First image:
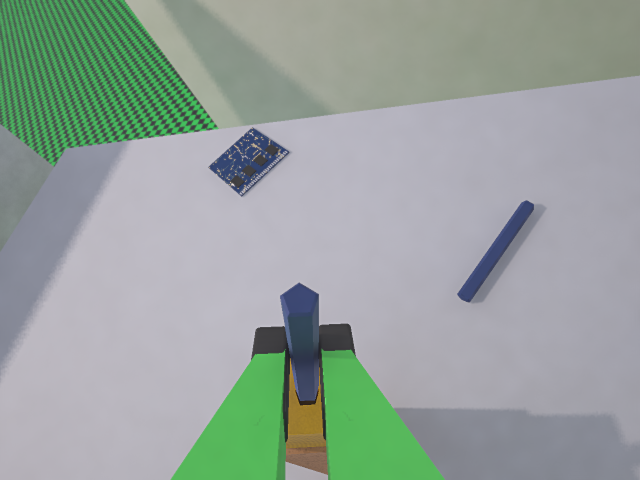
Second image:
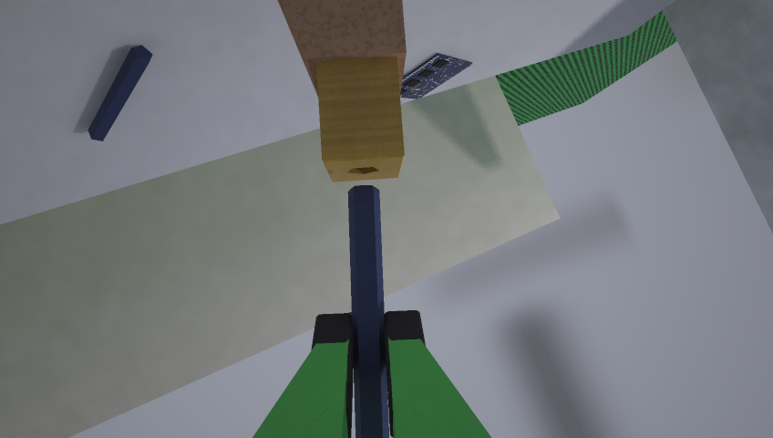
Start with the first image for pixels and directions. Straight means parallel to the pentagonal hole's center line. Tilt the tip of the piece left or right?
Right
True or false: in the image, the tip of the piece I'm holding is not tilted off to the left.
False
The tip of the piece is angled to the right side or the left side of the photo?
It is angled to the left side.
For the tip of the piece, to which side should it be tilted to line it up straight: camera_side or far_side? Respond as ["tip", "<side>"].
["tip", "camera_side"]
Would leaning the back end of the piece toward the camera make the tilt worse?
Yes
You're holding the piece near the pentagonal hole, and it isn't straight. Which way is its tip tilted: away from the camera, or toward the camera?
away
